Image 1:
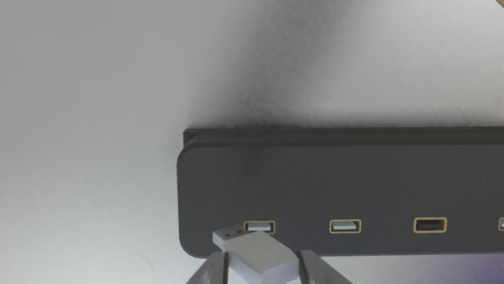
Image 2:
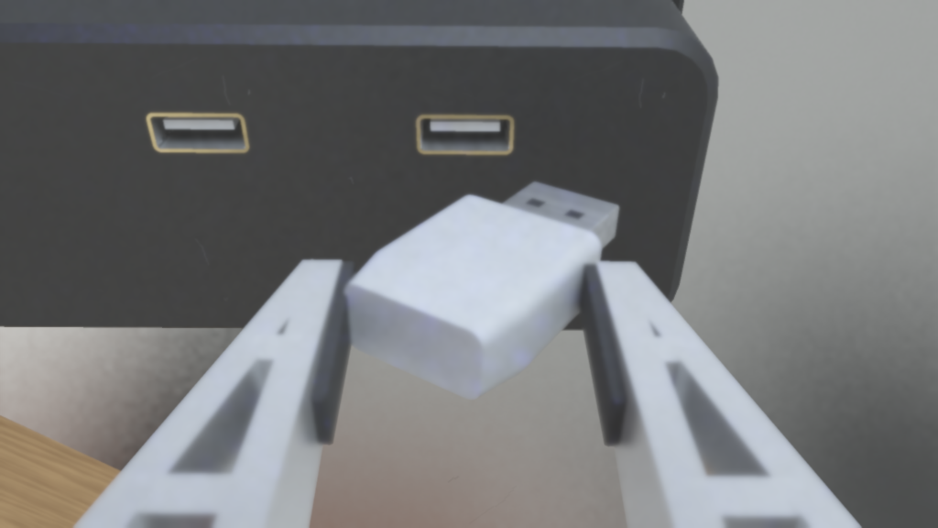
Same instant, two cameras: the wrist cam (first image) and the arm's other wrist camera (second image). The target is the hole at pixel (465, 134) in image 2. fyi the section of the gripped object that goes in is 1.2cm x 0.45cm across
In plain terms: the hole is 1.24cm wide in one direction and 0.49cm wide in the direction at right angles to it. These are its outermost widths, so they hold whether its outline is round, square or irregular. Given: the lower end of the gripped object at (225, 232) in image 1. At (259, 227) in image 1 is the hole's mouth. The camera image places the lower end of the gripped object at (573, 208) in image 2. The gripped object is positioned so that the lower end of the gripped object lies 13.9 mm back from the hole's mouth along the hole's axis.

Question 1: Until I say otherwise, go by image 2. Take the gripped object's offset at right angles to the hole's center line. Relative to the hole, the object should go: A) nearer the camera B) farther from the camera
A

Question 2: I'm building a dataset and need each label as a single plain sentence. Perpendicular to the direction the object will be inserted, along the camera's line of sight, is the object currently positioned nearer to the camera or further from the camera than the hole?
It is positioned further from the camera.

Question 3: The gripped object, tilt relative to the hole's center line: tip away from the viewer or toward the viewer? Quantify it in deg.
away, 10.9°

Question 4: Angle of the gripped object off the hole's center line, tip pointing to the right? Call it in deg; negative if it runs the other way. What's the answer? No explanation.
31.6

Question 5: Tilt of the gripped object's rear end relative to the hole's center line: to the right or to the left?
left

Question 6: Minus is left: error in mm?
13.3 mm

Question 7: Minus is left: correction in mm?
-13.3 mm
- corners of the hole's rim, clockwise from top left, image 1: (244, 222), (274, 221), (273, 232), (245, 233)
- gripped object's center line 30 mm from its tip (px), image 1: (272, 268)
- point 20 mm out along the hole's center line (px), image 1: (262, 246)
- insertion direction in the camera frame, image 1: [-0.03, -0.16, 0.99]
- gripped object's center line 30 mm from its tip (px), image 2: (439, 316)
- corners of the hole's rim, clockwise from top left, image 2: (419, 118), (510, 118), (509, 151), (420, 150)
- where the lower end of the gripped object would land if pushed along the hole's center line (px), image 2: (563, 157)
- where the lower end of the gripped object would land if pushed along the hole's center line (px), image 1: (226, 220)
